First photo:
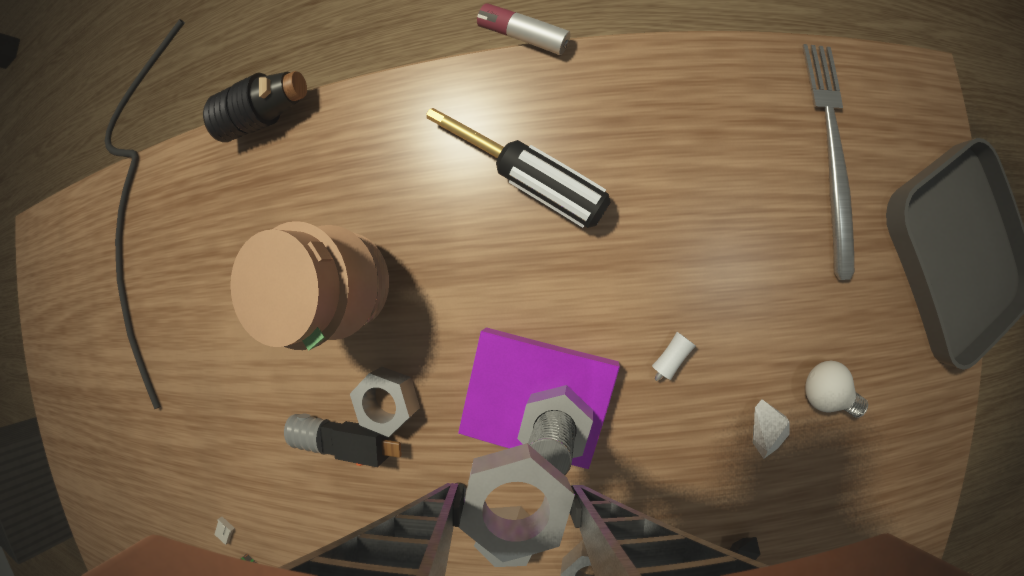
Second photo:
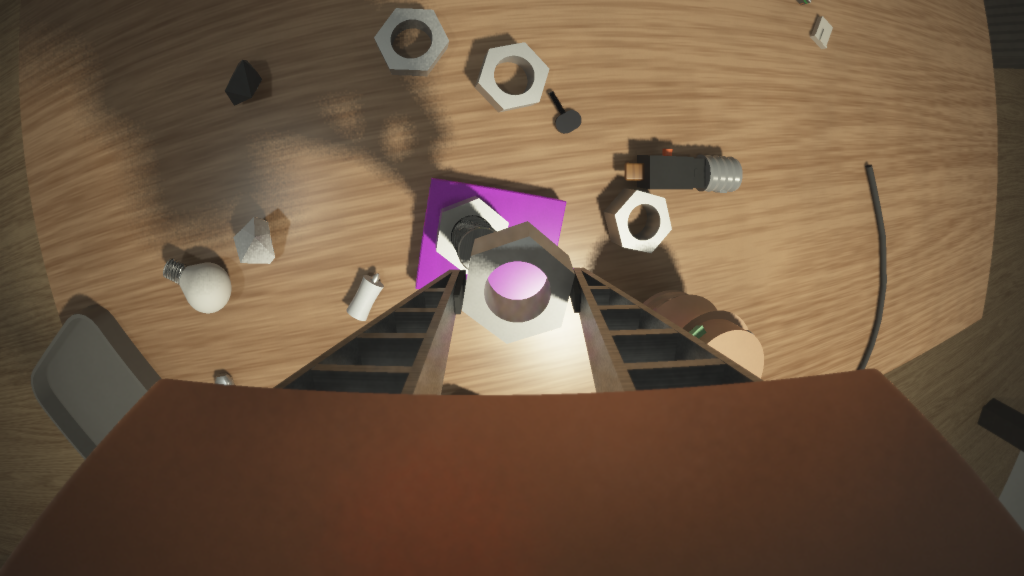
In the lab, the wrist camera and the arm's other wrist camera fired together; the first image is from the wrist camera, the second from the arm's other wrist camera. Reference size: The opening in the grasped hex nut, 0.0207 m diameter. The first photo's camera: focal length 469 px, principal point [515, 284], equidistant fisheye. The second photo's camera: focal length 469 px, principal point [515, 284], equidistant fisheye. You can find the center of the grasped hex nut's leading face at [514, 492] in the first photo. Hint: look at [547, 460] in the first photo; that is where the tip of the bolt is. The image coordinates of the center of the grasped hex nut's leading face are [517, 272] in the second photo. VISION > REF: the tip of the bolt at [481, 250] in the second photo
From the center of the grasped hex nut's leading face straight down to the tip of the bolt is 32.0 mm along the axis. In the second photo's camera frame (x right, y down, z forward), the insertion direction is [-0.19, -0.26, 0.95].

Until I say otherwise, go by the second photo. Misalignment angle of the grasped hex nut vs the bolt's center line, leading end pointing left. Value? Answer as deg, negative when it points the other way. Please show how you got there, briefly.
Leading end at [517, 272]
10 mm back along its center line: [517, 283]
If it were straight, that would be at [523, 279]
The difference has a component of 5.8 px left
At about 3.06 px/mm, that's 5.8 / 3.06 = 1.9 mm
Its back end leans asin(1.9 / 10) = 11° that way, so its leading end points right
=> -11

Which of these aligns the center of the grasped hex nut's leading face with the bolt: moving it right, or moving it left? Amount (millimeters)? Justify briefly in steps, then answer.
Leading end at [517, 272], bolt at [481, 250]
Gap along the axis ≈ 32.0 mm
Pushed straight on, it lands at [501, 253]
Its miss has a component of 19.9 px right
Scale that way ≈ 2.45 px/mm
Offset = 19.9 / 2.45 = 8.1 mm
=> left, 8.1 mm

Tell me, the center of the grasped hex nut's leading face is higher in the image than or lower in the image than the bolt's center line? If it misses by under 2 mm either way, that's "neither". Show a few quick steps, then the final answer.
Leading end at [517, 272], bolt at [481, 250]
Gap along the axis ≈ 32.0 mm
Pushed straight on, it lands at [501, 253]
Its miss has a component of 3.6 px toward the bottom of the picture
Scale that way ≈ 2.43 px/mm
Offset = 3.6 / 2.43 = 1.5 mm
=> neither

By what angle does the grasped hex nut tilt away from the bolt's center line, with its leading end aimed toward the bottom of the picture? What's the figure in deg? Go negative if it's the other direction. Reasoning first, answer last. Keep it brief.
Leading end at [517, 272]
10 mm back along its center line: [517, 283]
If it were straight, that would be at [523, 279]
The difference has a component of 4.2 px toward the bottom of the picture
At about 3.01 px/mm, that's 4.2 / 3.01 = 1.4 mm
Its back end leans asin(1.4 / 10) = 8° that way, so its leading end points toward the top of the picture
=> -8
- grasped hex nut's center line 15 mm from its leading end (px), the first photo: [516, 510]
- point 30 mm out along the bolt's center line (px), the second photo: [492, 267]
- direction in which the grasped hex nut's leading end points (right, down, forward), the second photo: [0.00, -0.40, 0.92]
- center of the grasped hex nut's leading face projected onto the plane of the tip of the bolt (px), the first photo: [527, 455]

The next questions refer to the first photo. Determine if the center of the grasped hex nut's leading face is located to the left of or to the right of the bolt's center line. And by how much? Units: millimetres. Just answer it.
left, 8.3 mm
